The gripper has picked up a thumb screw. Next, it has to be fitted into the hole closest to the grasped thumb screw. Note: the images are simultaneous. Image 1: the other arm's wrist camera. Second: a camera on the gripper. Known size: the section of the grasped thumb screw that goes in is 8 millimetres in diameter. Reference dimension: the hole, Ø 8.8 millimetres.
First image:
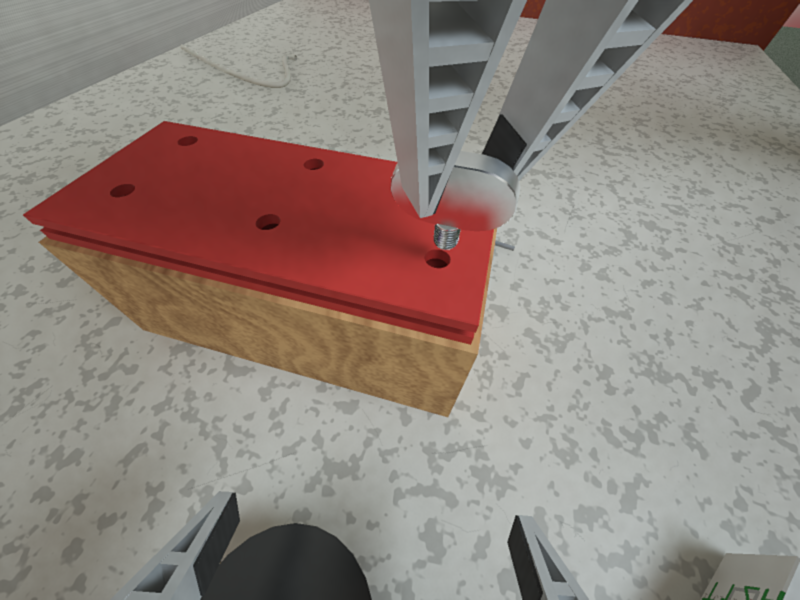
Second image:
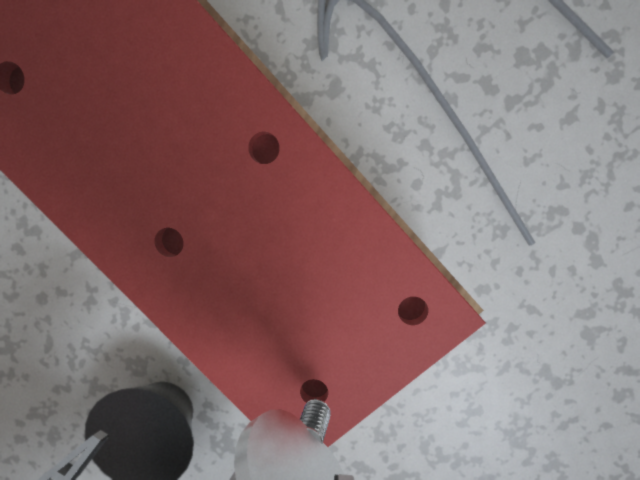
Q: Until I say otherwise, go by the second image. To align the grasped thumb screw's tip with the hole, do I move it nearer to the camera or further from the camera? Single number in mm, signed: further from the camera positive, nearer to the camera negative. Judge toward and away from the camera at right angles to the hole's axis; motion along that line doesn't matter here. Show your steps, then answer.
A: The second image: tip at [317, 409], hole at [314, 392]
The first image: tip at [445, 240], hole at [437, 258]
Let g be the gap along the axis, d the offset away from the second image's camera, and s the offset to the right in the second image
s ≈ 1.7 mm
In the second image it looks 4.4 mm out along the axis: 0.52 g + 0.85 d - 0.01 s = 4.4
In the first image it looks 6.2 mm out along the axis: 0.7 g - 0.58 d + 0.42 s = 6.2
Solving: g = 8.1 mm, d = 0.3 mm
=> -0.3

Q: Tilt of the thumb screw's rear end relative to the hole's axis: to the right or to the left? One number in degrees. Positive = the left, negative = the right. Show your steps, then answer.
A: Tip at [317, 409]
20 mm back along its center line: [297, 472]
If it were straight, that would be at [311, 462]
The difference has a component of 13.1 px to the left
At about 4.29 px/mm, that's 13.1 / 4.29 = 3.1 mm
Its rear end leans asin(3.1 / 20) = 9° that way, so its tip points to the right
=> 9

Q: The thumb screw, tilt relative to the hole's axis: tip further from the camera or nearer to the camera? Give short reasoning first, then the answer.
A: If it were straight, the thumb screw would be seen about 34° from end-on
It's seen about 45° from end-on
Its rear end leans 45 - 34 = 11° further from the camera, so its tip points nearer to the camera
=> Nearer
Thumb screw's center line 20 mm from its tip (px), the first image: [452, 197]
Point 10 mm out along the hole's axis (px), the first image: [441, 236]
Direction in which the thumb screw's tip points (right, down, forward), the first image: [0.04, 0.39, 0.92]
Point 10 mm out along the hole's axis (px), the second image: [311, 412]
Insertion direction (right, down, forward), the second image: [0.06, -0.16, 0.99]
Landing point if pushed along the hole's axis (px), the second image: [319, 394]
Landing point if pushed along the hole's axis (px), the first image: [442, 257]
